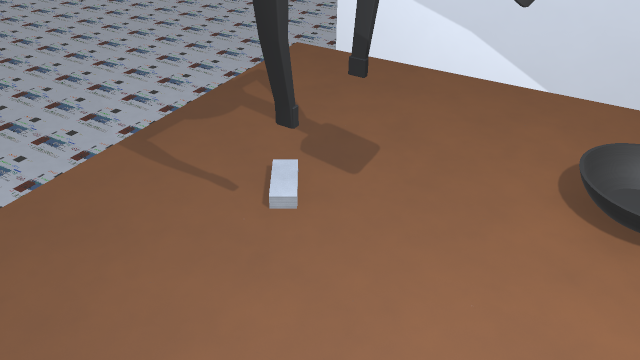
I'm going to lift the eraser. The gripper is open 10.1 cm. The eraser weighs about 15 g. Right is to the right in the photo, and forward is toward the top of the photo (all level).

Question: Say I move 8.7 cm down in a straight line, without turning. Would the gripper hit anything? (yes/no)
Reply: no
